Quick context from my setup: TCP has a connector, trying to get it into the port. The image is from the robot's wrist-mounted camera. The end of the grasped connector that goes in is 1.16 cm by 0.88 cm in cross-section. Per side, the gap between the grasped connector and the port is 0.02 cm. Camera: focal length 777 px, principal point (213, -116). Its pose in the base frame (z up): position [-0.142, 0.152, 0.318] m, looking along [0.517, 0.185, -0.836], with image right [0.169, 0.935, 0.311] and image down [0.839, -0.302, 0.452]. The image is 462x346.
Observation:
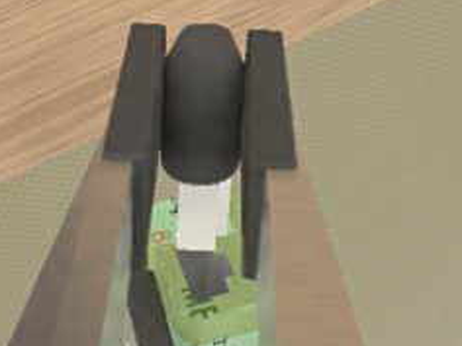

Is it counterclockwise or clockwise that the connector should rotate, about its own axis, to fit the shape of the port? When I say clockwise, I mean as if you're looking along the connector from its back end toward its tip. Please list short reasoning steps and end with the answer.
Across its tip, its midline runs from (171, 224) to (220, 225)
Matched to the port, that would run from (172, 230) to (218, 220)
So it's rolled about 18° clockwise
So: counterclockwise
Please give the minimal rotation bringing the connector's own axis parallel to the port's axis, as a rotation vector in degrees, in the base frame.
[0, 0, 0]
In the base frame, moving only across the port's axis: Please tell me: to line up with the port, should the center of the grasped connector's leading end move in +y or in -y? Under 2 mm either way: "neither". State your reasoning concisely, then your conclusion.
Move right ≈ 1.5 mm, along [0.21, 0.92, 0.34]
Move away from the camera ≈ 0.5 mm, along [0.18, 0.31, -0.93]
y: 1.5 × 0.92 + 0.5 × 0.31 = 1.5 mm
So: neither
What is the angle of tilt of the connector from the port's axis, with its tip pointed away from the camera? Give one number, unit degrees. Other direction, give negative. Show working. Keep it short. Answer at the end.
Tip at (196, 225)
30 mm back along its center line: (203, 87)
If it were straight, that would be at (203, 87)
The difference has a component of 0.0 px towards the camera
At about 3.65 px/mm, that's 0.0 / 3.65 = 0.0 mm
Its back end leans asin(0.0 / 30) = 0° that way
So: 0
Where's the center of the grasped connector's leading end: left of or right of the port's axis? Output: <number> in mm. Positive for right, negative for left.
-1.5
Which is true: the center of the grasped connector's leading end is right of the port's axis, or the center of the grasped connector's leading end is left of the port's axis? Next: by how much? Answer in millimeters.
left, 1.5 mm
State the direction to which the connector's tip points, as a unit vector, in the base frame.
[0.96, -0.26, 0.10]
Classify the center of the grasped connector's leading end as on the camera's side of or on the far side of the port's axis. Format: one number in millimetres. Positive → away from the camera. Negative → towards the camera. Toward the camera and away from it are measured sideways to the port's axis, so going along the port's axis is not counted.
-0.5
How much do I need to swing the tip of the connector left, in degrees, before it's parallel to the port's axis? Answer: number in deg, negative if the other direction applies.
0
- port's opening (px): (201, 270)
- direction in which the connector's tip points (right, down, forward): [-0.05, 0.93, 0.37]
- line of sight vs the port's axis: 42°
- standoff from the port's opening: 11.5 mm
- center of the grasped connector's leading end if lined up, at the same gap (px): (204, 223)
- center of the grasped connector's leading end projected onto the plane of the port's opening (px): (193, 272)
